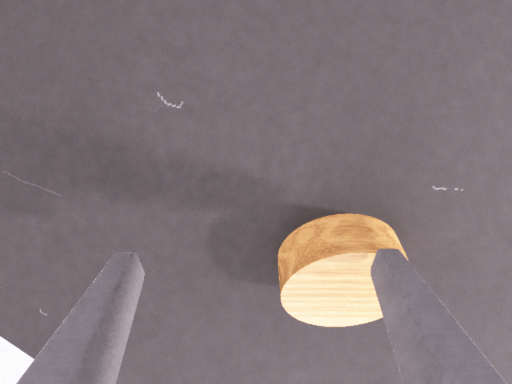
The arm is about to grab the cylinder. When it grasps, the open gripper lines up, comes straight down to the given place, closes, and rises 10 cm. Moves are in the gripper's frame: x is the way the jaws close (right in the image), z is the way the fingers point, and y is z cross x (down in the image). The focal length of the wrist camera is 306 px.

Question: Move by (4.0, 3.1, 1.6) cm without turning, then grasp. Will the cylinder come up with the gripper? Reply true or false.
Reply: true

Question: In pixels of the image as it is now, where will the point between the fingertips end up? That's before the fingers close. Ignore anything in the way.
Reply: (342, 272)

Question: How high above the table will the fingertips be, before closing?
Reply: 0.9 cm

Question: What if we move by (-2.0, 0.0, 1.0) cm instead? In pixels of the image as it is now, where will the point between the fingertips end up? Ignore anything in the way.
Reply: (205, 240)

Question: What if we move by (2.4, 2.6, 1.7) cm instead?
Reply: (307, 265)

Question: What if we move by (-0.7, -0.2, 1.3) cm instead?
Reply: (239, 231)

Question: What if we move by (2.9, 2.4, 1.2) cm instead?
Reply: (322, 271)

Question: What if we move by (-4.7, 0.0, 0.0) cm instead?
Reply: (130, 263)
